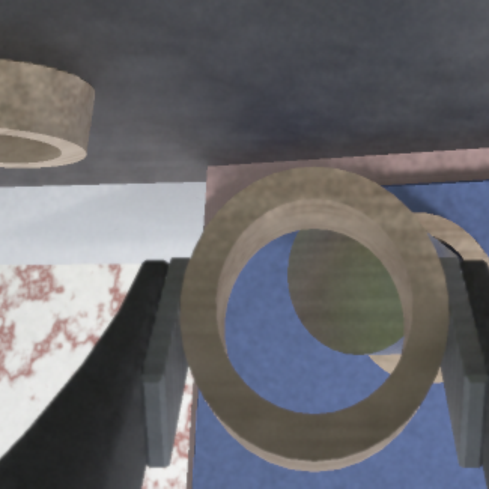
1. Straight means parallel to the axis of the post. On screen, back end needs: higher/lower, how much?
Lower, 11°
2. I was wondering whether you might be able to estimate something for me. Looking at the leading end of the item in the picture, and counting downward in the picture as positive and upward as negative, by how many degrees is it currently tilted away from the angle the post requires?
+11°
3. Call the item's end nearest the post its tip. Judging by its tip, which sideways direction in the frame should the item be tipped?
Right
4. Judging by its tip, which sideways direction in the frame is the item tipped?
Left
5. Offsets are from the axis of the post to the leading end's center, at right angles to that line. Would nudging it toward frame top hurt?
No
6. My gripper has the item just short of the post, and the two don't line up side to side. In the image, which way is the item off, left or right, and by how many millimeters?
Left, 2.2 mm
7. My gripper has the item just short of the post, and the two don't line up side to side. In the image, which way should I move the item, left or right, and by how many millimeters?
Right, 2.2 mm
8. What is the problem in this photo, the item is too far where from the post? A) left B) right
A
